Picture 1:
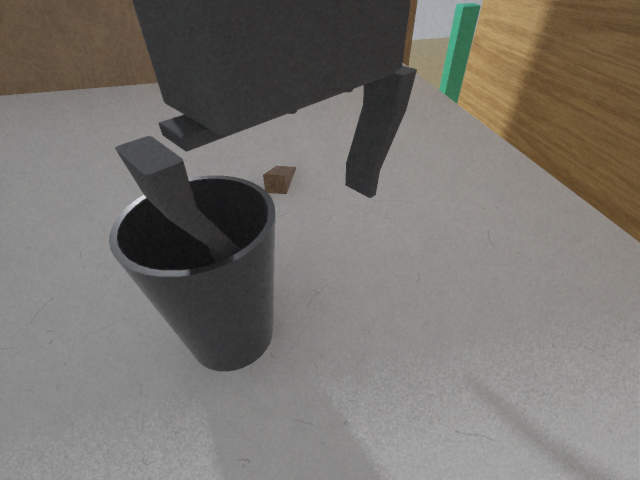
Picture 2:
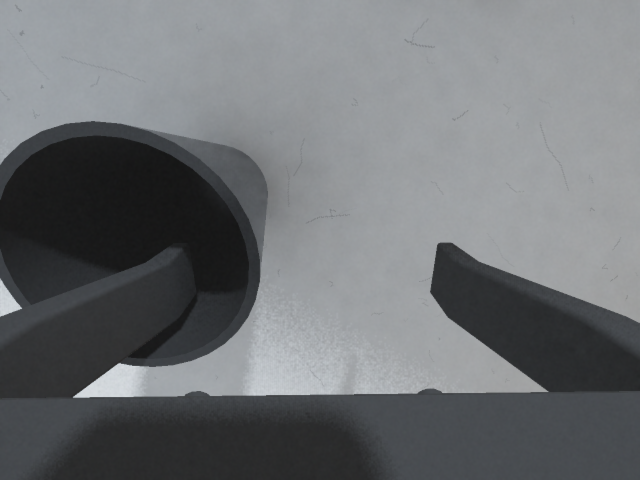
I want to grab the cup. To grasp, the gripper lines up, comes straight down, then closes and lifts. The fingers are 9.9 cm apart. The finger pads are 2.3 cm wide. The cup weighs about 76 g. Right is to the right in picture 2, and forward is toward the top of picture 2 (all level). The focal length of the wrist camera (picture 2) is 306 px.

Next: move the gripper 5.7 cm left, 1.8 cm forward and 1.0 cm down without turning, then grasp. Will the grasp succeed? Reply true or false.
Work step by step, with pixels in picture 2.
Open fingertips: (57, 220) and (296, 220)
Their height above the table: 6.6 cm
Way in: clear.
The fingers overlap it by 3.8 cm from their tips.
Width at the pads: 7.4 cm
Once gripped, the pads press on it about 5° from head-on.
Weight: about 76 g
Center of mass: (192, 214), 0.2 cm horizontally from the middle of where it's gripped
The pads can hold that.
Answer: true
